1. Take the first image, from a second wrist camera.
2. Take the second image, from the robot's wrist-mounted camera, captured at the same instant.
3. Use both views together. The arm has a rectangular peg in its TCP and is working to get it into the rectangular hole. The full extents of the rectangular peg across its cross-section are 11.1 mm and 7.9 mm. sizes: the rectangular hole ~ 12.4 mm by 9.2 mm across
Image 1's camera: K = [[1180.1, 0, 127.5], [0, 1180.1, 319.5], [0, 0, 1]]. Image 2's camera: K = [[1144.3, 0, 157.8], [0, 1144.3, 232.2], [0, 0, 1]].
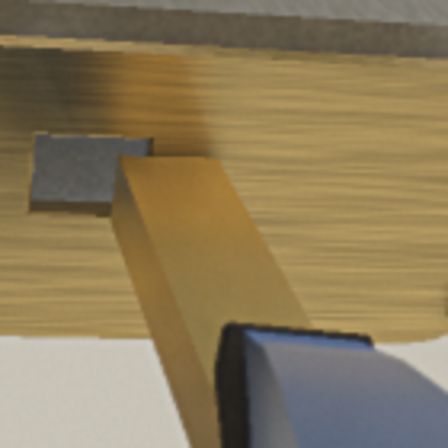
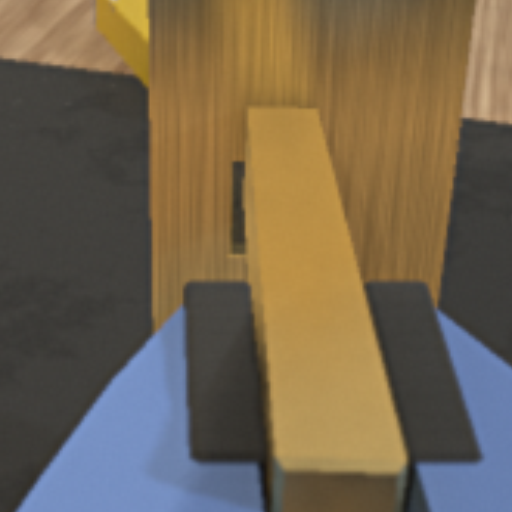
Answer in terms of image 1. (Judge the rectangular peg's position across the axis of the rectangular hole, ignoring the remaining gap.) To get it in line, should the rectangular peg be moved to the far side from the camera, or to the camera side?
To the camera side, 3 mm.

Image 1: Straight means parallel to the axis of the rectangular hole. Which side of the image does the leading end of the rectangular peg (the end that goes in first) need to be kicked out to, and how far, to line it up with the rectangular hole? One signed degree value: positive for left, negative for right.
-5°

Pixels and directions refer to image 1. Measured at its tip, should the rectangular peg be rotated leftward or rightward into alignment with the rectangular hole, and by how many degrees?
Rightward, 5°

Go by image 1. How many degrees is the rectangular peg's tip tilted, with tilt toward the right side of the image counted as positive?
-5°

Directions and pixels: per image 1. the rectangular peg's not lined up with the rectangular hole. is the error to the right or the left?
to the right

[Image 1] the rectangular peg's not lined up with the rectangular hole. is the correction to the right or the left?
to the left
